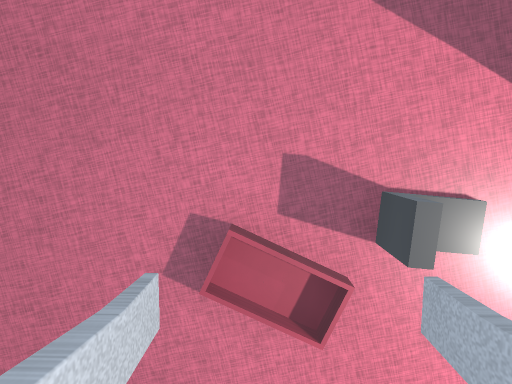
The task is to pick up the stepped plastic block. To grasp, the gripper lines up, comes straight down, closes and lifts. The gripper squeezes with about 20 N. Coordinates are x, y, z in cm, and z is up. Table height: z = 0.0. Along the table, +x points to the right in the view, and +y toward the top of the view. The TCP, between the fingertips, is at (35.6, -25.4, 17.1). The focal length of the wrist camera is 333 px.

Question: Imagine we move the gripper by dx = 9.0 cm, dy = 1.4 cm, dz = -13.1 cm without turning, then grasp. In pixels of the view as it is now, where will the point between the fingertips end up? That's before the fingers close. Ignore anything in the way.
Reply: (399, 207)

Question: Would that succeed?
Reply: Yes
